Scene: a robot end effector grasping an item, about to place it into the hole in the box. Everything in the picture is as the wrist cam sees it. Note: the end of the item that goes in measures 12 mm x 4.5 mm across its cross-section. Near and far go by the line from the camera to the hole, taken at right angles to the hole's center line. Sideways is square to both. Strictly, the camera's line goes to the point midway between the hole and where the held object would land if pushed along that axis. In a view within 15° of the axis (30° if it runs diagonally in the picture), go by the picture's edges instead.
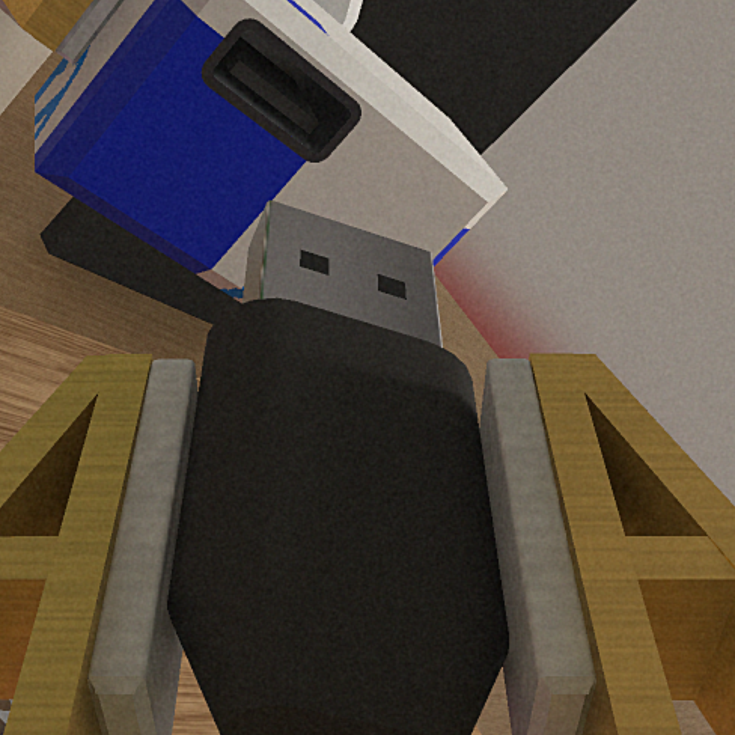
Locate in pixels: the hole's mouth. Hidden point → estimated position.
(283, 93)

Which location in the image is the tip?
(340, 249)

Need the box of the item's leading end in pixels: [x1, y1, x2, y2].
[247, 197, 433, 298]

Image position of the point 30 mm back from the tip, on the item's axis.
(341, 617)

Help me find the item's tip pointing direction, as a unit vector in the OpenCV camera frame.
[0.01, -0.64, 0.77]

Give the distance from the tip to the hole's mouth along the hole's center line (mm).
26.3 mm

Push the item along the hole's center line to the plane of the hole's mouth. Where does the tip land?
(271, 107)

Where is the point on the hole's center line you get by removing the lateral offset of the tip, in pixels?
(356, 232)

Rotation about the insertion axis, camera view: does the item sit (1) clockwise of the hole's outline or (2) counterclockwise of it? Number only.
2

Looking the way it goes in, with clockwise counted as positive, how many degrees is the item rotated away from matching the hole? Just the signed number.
-22

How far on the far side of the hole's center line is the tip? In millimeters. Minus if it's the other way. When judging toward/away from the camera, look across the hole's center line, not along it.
0.6

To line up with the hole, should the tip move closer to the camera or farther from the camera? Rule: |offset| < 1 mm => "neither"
neither

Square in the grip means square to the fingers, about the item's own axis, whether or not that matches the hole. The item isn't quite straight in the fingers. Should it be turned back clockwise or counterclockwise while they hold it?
It should be turned back counterclockwise, 21 degrees.

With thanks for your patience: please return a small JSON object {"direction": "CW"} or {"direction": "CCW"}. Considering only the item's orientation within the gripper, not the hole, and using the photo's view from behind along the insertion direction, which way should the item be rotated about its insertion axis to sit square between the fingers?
{"direction": "CCW"}

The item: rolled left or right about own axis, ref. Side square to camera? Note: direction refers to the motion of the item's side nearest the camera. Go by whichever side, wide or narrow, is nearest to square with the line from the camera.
Right

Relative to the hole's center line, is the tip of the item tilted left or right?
Right

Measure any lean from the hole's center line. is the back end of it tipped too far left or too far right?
left

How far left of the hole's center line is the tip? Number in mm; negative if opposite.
1.5
